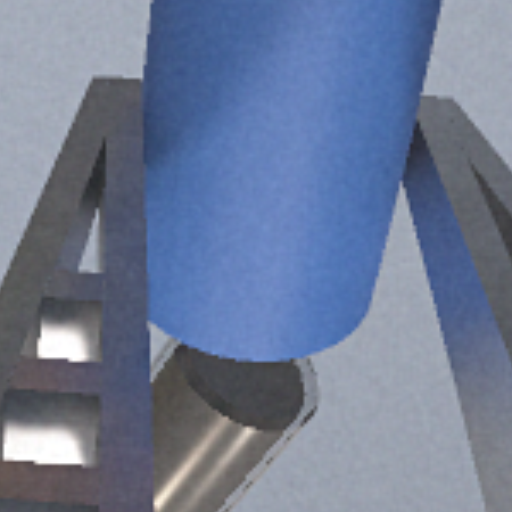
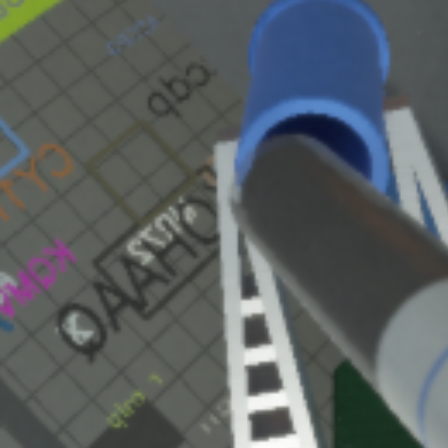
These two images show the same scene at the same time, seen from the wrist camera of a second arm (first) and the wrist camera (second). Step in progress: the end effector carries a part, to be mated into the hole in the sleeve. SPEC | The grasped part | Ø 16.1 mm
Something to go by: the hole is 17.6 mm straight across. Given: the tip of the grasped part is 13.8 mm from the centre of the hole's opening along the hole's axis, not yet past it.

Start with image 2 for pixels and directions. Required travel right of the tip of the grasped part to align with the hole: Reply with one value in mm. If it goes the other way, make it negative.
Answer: 3.5
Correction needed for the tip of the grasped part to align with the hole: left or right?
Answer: right
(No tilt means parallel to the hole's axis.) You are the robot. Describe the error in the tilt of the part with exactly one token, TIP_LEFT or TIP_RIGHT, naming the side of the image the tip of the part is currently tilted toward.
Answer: TIP_LEFT
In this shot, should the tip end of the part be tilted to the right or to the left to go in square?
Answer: It should be tilted to the right.
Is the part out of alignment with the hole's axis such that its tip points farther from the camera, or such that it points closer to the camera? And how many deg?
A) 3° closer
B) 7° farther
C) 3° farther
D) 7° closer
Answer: B
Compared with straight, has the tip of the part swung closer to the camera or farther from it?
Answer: farther
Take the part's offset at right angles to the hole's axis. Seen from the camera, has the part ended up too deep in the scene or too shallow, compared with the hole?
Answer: Too shallow
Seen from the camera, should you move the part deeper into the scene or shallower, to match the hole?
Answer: Deeper
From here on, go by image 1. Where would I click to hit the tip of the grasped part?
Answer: (252, 361)
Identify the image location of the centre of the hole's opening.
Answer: (247, 277)
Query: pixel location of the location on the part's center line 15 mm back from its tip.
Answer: (182, 450)
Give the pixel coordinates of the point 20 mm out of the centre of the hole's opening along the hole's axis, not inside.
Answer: (218, 427)
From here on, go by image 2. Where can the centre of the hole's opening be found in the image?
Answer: (311, 169)
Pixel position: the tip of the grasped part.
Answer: (285, 190)
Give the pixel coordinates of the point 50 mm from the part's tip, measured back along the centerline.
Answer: (430, 332)
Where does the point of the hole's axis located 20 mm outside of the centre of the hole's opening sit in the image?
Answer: (308, 228)
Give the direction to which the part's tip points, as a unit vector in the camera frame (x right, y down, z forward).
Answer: [-0.42, -0.30, 0.86]
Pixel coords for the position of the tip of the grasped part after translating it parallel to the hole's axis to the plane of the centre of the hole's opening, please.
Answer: (288, 152)
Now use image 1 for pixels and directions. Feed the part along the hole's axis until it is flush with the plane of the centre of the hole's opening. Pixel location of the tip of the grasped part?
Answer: (274, 254)
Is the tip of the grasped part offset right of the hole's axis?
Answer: yes
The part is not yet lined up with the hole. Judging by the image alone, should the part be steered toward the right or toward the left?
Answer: Toward the left
